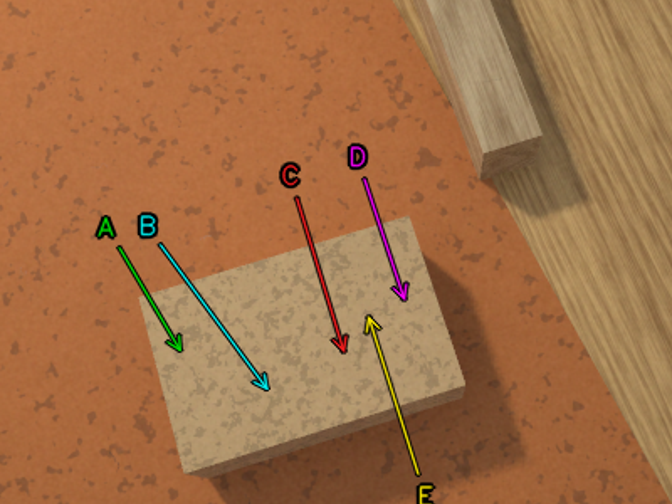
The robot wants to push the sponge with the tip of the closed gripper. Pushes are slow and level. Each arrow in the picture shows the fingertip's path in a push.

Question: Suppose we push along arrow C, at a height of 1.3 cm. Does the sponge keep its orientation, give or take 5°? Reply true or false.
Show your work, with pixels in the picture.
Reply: The push goes from (296, 198) to (343, 350).
In the picture, it goes mostly down.
The center of mass is at (306, 349).
The push's line passes right of the center of mass.
Pushing down, right of the center of mass, turns it clockwise.
Answer: false
